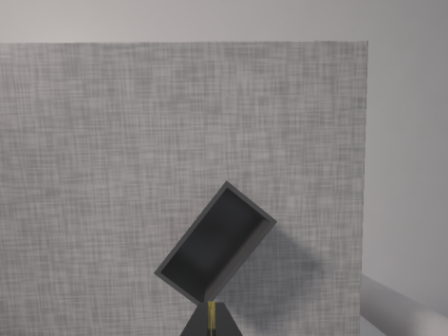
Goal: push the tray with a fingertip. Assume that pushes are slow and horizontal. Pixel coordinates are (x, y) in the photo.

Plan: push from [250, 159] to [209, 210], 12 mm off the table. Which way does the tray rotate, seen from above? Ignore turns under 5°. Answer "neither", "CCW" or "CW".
CCW
